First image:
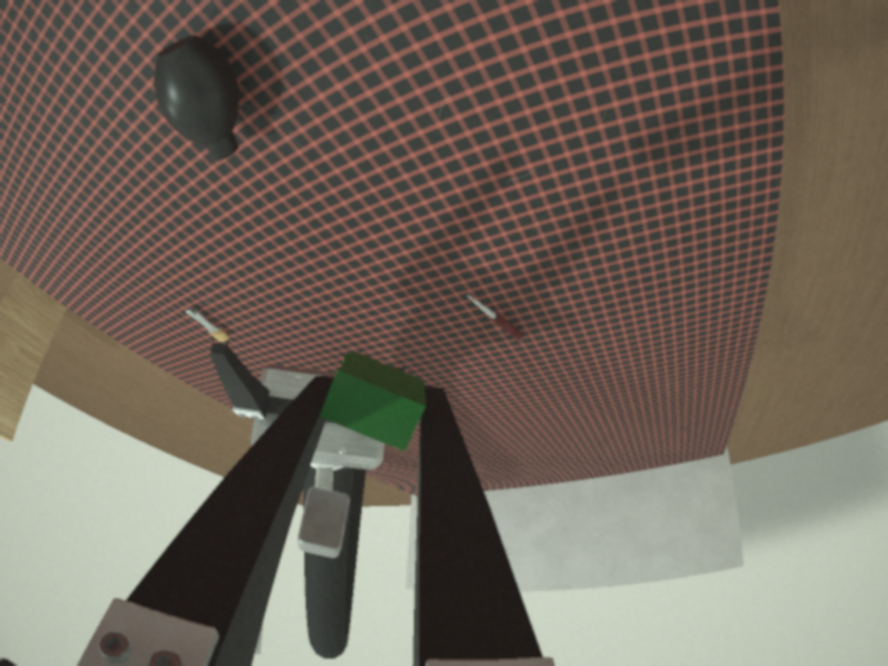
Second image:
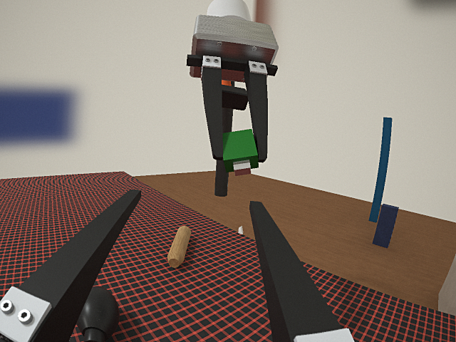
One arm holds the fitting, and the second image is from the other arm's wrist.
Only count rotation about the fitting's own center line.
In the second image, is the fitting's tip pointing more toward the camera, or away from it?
toward
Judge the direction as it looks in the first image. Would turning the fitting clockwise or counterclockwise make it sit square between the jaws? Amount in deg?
18 degrees counterclockwise
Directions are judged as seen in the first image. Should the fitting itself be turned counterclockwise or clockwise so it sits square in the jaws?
counterclockwise
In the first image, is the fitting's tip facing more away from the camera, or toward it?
away
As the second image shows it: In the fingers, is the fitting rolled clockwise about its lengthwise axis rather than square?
no
